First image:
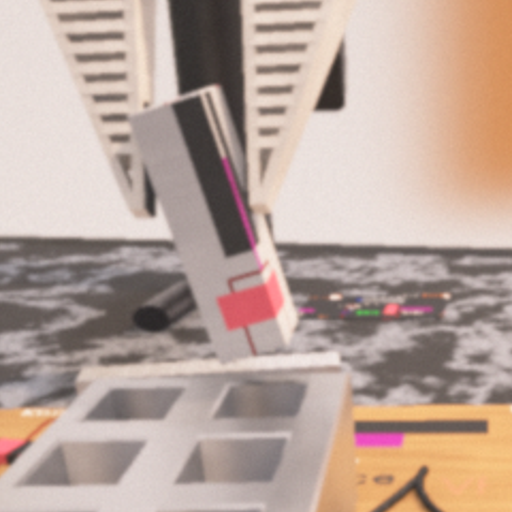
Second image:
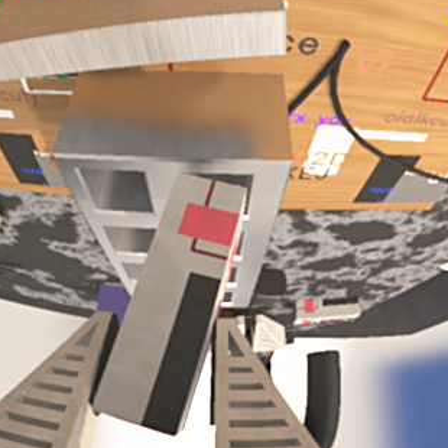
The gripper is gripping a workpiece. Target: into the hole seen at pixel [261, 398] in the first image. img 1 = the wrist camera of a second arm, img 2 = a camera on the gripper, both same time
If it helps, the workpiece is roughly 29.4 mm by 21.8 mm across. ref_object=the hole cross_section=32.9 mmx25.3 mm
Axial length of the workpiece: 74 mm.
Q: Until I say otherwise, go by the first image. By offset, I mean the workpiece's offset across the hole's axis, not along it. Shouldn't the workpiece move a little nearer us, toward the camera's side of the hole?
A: Yes
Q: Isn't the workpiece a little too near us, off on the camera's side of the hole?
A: No
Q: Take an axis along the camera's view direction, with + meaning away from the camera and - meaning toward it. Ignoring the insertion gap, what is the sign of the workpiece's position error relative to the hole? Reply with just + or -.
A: +
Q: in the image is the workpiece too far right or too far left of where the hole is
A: too far right
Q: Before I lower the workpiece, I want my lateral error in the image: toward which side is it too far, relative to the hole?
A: The right.
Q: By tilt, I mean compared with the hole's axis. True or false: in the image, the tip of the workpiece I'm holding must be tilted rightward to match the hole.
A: False
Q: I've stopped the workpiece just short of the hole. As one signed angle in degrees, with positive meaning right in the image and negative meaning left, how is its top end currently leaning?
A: -14°
